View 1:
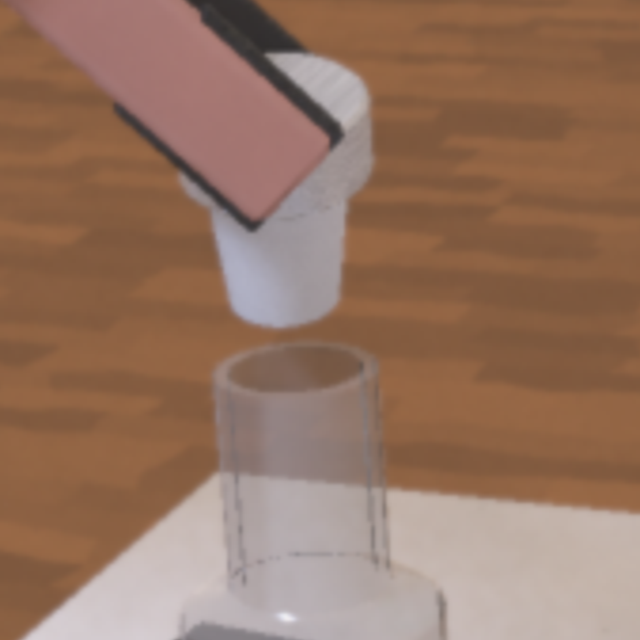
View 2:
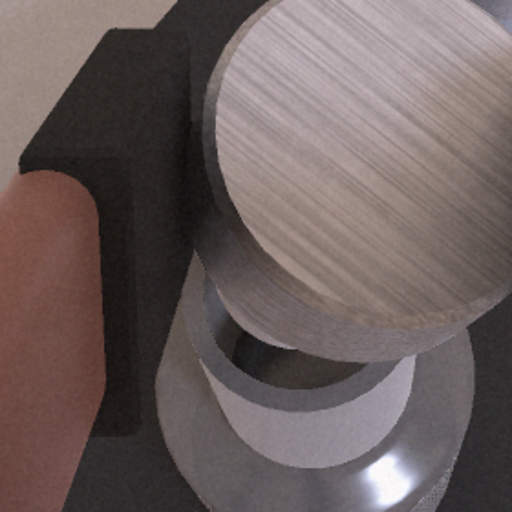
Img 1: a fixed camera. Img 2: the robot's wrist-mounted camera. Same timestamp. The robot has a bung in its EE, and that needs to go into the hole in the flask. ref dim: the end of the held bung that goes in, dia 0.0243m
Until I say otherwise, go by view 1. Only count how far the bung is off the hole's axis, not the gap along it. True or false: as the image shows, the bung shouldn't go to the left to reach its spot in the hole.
True
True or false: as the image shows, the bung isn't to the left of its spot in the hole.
False
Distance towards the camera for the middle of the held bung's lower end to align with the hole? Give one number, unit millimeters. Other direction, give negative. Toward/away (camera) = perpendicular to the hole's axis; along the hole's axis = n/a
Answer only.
0.0
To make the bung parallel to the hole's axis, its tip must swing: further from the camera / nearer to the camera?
nearer
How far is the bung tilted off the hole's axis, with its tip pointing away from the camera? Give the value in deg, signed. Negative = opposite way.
15
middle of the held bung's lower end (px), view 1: (284, 296)
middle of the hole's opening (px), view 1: (295, 369)
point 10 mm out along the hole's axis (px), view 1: (291, 316)
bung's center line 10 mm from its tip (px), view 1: (281, 248)
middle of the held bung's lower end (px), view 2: (297, 263)
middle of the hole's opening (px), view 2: (303, 289)
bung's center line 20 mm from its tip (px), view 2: (339, 208)
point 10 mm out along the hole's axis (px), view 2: (299, 265)
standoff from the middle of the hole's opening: 13.8 mm
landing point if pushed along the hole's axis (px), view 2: (302, 297)
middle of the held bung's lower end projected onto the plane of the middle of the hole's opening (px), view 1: (289, 369)
